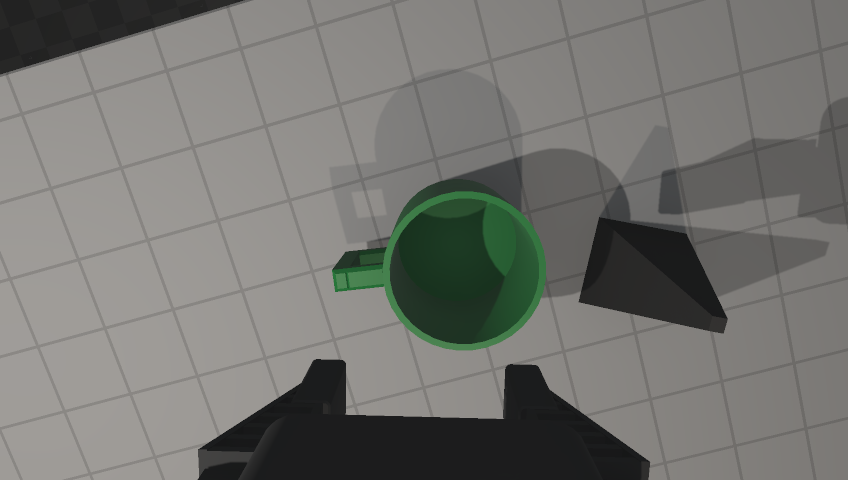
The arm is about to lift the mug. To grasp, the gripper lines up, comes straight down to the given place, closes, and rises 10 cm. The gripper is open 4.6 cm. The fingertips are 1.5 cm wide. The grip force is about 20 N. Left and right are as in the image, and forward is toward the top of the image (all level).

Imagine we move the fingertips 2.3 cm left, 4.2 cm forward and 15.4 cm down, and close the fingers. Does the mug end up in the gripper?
No.
